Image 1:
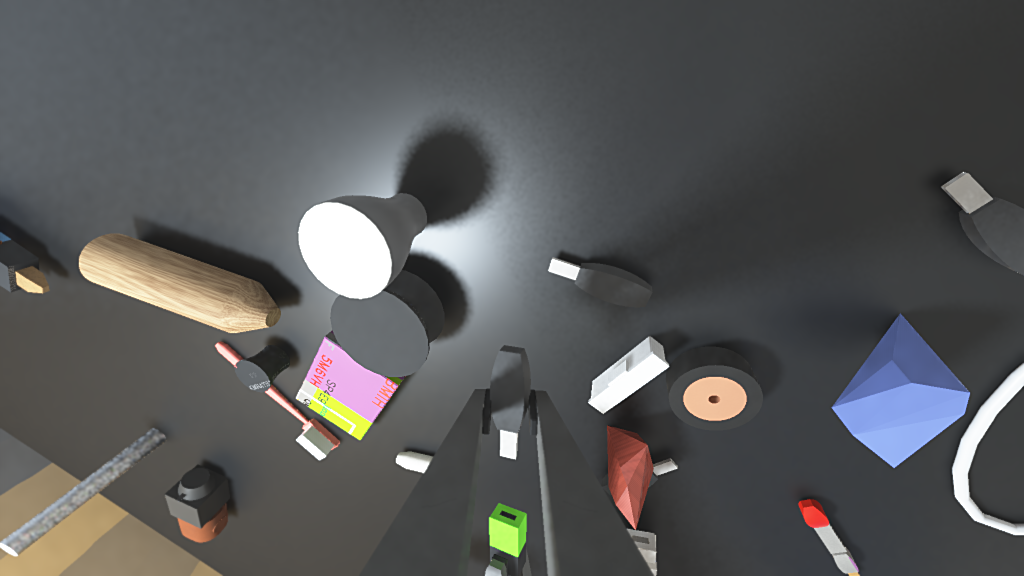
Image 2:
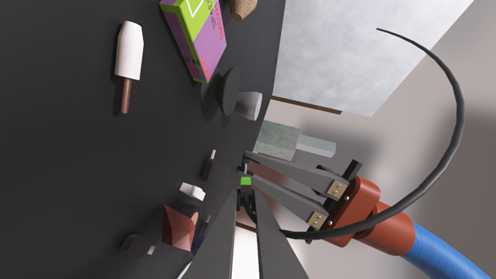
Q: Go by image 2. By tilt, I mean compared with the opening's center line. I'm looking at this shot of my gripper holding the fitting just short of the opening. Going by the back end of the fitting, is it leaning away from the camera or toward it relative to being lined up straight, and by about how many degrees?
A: Away from the camera, 2°
